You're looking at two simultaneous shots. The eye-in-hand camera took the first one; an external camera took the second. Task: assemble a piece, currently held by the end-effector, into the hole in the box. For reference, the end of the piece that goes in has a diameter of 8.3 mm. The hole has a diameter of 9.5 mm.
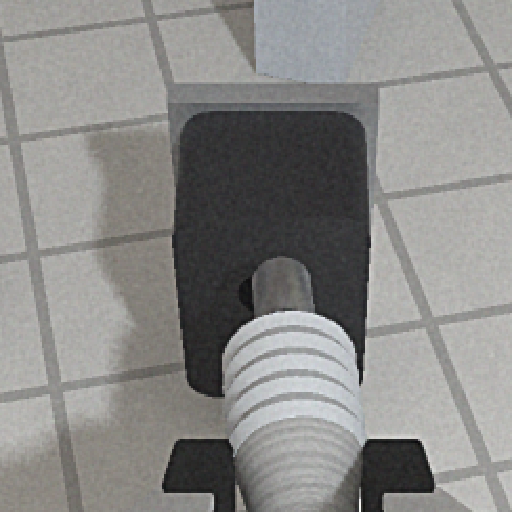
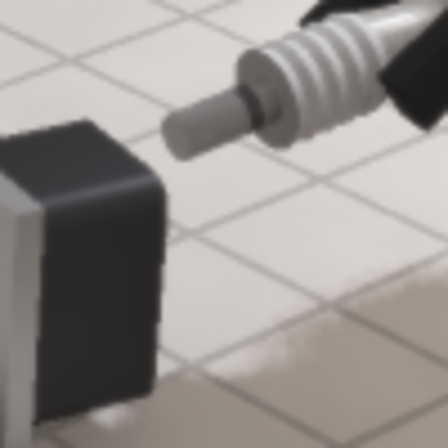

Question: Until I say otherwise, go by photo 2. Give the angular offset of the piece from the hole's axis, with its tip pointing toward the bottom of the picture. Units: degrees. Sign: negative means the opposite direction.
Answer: +9.1
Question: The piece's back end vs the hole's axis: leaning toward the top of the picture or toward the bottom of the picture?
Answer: Up
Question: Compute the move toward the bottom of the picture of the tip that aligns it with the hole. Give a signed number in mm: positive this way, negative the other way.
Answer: +13.4
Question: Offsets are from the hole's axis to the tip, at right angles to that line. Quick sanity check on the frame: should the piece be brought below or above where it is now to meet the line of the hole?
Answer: Below
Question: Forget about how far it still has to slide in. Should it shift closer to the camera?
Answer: No
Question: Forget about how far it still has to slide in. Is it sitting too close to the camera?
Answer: Yes
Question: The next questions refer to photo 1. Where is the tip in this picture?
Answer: (280, 279)
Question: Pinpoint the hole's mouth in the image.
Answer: (268, 294)
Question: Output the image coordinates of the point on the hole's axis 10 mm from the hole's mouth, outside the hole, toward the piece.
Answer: (267, 341)
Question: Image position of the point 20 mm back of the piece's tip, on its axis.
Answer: (289, 371)
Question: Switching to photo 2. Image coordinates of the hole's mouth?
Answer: (118, 235)
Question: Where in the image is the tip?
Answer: (175, 138)
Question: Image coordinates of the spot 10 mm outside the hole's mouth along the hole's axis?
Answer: (170, 223)
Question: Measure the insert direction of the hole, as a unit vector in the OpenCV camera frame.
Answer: [-0.91, 0.24, -0.33]
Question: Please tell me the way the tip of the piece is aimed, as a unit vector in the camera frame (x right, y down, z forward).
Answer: [-0.87, 0.39, -0.30]
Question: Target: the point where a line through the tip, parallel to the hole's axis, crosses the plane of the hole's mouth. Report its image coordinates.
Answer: (117, 151)
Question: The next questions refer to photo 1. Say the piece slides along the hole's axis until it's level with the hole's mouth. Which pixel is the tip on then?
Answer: (281, 226)
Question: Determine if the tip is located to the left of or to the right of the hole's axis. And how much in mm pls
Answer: 1.8 mm right
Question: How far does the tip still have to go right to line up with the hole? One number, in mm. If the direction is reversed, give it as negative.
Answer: -1.8
